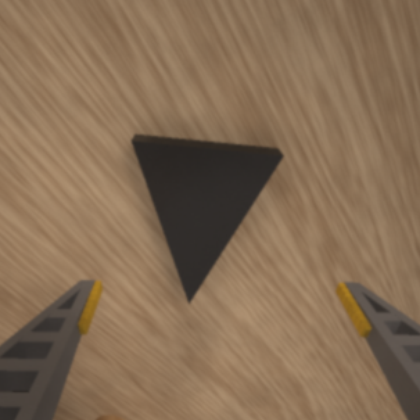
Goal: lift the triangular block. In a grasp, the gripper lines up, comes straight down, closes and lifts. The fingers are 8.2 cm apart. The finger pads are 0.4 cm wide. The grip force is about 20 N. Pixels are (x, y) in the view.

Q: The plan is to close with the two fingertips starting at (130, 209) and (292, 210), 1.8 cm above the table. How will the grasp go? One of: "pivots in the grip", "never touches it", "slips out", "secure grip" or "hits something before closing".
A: never touches it
